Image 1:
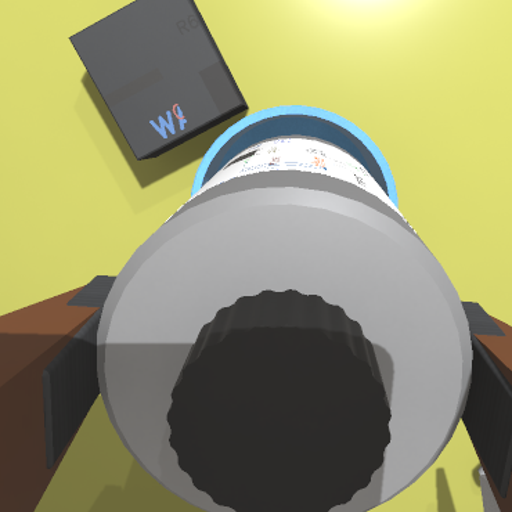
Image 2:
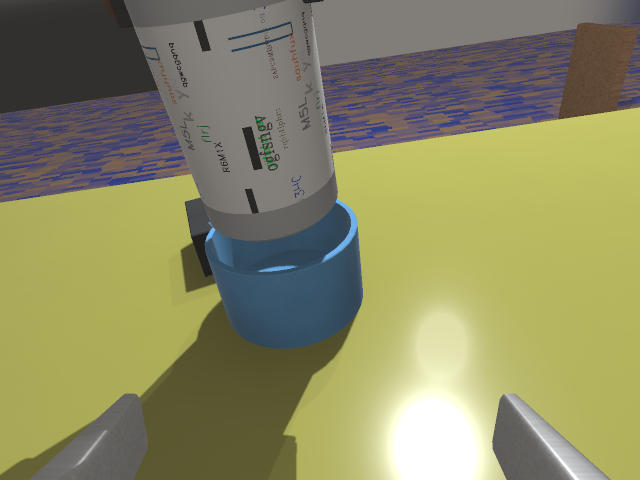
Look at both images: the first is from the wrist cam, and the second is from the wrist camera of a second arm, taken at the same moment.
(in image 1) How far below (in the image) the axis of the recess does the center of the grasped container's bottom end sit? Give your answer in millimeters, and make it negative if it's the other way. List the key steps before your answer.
Leading end at (294, 225), recess at (294, 212)
Gap along the axis ≈ 13.5 mm
Pushed straight in, it lands at (294, 218)
Its miss has a component of 6.5 px down in the image
Scale that way ≈ 2.94 px/mm
Offset = 6.5 / 2.94 = 2.2 mm
So: +2.2
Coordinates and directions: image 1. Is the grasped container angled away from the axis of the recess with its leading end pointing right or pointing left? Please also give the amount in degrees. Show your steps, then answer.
Leading end at (294, 225)
50 mm back along its center line: (290, 278)
If it were straight, that would be at (295, 262)
The difference has a component of 5.1 px left
At about 4.46 px/mm, that's 5.1 / 4.46 = 1.1 mm
Its rear end leans asin(1.1 / 50) = 1° that way, so its leading end points right
So: right, 1 degree
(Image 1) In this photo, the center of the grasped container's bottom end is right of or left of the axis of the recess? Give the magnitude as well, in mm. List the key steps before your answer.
Leading end at (294, 225), recess at (294, 212)
Gap along the axis ≈ 13.5 mm
Pushed straight in, it lands at (294, 218)
Its miss has a component of 0.0 px left
Scale that way ≈ 2.97 px/mm
Offset = 0.0 / 2.97 = 0.0 mm
So: 0.0 mm
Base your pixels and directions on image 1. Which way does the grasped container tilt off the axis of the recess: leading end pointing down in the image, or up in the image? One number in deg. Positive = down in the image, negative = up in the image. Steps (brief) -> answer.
Leading end at (294, 225)
50 mm back along its center line: (290, 278)
If it were straight, that would be at (295, 262)
The difference has a component of 15.6 px down in the image
At about 4.33 px/mm, that's 15.6 / 4.33 = 3.6 mm
Its rear end leans asin(3.6 / 50) = 4° that way, so its leading end points up in the image
So: -4
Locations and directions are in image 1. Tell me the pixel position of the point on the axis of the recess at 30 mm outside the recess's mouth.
(294, 227)
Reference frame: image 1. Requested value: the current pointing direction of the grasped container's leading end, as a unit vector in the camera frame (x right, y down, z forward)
[0.02, -0.26, 0.96]
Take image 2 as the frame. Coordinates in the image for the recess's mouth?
(280, 227)
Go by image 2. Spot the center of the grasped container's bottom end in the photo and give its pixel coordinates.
(274, 204)
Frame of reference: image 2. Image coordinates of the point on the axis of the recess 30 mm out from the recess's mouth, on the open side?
(268, 167)
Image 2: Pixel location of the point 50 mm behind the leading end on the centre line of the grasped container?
(243, 87)
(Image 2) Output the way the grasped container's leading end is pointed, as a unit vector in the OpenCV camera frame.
[0.15, 0.79, 0.60]
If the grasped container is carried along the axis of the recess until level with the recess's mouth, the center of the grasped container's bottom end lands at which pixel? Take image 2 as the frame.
(279, 230)
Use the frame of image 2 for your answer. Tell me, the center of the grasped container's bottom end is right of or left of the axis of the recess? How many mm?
left, 0.7 mm
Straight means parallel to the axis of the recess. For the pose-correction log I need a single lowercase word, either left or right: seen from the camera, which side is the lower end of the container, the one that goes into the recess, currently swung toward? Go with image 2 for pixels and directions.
right
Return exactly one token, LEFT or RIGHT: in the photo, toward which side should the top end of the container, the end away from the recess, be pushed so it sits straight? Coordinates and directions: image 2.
RIGHT
